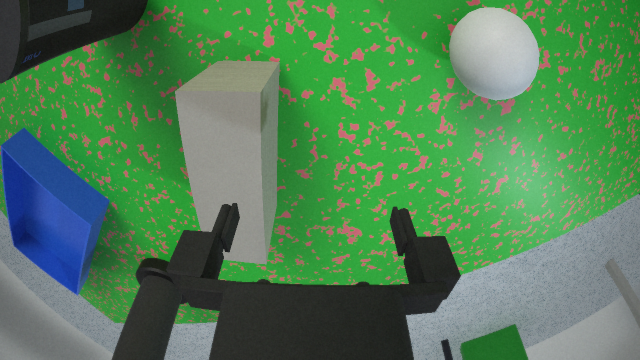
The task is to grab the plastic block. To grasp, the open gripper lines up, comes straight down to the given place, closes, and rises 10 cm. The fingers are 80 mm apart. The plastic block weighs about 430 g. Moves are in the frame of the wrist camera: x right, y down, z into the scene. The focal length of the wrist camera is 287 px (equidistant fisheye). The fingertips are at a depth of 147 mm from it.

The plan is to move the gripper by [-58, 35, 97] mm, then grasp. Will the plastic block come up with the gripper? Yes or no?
No

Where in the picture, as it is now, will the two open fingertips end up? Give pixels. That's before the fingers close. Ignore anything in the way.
[209, 235] and [296, 240]
